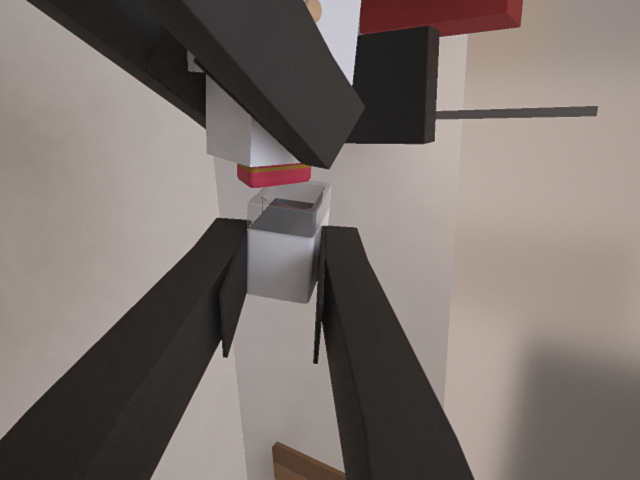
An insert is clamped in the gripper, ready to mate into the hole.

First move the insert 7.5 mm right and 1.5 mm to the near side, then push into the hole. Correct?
Not yet. Tilt the insert's rear end 5° to the near side, pivoting on its tip. Twist it 34° counterclockwise, as seen from its rear end. Then make that move, and push it straight in.
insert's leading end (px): (269, 180)
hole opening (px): (293, 191)
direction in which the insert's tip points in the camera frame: [-0.08, 0.94, 0.34]
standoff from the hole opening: 2.7 mm
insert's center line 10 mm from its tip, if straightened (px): (270, 148)
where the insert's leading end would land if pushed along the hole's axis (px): (269, 188)
